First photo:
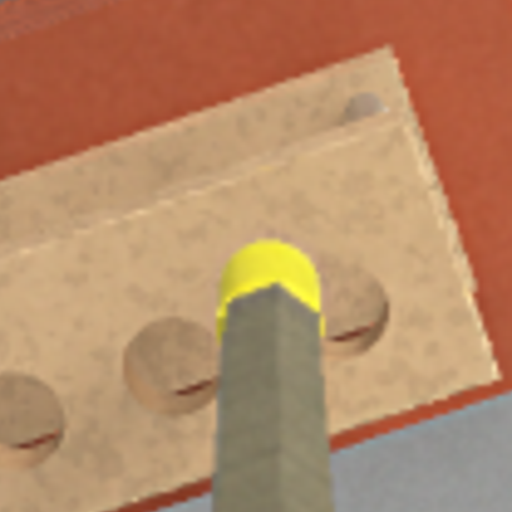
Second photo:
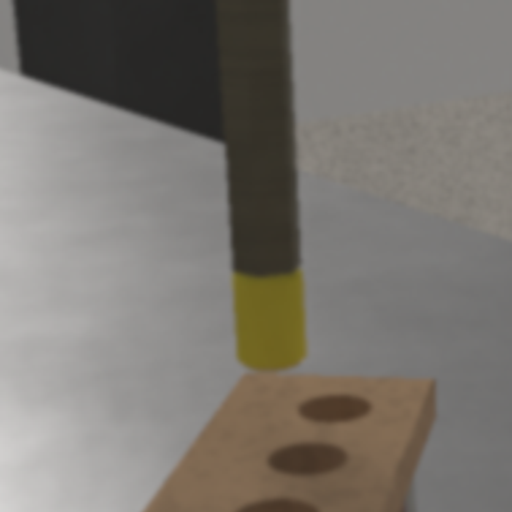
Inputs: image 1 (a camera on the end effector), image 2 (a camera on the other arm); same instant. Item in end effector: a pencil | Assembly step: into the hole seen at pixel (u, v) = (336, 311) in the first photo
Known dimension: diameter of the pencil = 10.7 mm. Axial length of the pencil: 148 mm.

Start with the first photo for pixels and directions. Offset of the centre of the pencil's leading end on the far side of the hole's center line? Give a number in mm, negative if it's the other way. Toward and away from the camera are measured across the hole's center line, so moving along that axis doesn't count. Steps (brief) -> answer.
The first photo: leading end at [269, 285], hole at [336, 311]
The second photo: leading end at [272, 362], hole at [334, 408]
Let g be the gap along the axis, d the offset away from the first photo's camera, and s the offset to the right in the first photo
s ≈ -7.4 mm
In the first photo it looks -3.2 mm out along the axis: 0.32 g + 0.94 d + 0.04 s = -3.2
In the second photo it looks 7.5 mm out along the axis: 0.93 g - 0.19 d + 0.32 s = 7.5
Solving: g = 9.3 mm, d = -6.3 mm
So: -6.3

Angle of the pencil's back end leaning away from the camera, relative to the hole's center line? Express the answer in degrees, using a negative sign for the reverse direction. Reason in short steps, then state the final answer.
Leading end at [269, 285]
50 mm back along its center line: [270, 466]
If it were straight, that would be at [263, 469]
The difference has a component of 3.1 px closer to the camera
At about 10.99 px/mm, that's 3.1 / 10.99 = 0.3 mm
Its back end leans asin(0.3 / 50) = 0° that way
So: 0
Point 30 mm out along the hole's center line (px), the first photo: [343, 410]
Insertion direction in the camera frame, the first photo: [-0.01, -0.17, 0.99]
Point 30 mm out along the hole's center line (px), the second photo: [327, 222]
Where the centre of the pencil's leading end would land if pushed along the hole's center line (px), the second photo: [275, 418]
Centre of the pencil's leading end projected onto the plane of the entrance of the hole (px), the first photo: [269, 259]

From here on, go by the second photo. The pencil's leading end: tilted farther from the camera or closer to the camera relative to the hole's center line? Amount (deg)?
1 degree closer
